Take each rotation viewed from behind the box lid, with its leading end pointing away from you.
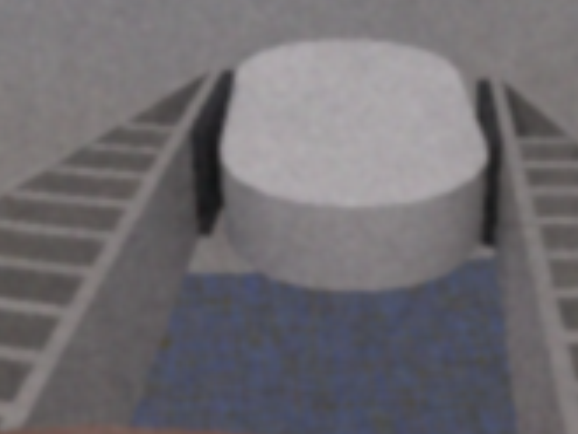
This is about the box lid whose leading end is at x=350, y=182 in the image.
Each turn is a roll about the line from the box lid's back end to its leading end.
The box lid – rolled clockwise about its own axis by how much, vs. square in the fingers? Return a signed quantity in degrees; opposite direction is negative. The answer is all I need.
-6
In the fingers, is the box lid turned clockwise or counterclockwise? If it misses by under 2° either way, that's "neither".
Counterclockwise
